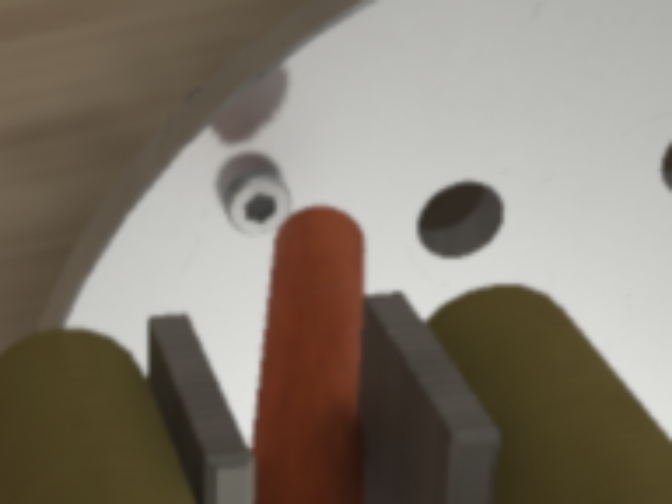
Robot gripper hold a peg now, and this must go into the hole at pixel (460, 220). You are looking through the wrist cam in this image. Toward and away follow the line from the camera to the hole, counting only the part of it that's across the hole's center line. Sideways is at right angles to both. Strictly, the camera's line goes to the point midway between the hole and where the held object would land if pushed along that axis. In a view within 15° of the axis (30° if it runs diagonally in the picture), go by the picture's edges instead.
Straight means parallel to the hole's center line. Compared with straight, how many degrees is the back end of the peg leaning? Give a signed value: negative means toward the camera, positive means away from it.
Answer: -14°
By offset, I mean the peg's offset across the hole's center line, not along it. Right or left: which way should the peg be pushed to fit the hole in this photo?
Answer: It should be pushed to the right.
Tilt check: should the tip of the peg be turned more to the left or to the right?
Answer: left
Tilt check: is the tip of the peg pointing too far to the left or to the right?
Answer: right
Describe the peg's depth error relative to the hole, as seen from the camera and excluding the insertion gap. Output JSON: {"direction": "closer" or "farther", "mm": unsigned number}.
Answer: {"direction": "closer", "mm": 8.9}
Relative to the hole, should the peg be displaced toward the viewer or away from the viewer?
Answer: Away from the viewer
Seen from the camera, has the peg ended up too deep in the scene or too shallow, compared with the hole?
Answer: Too shallow
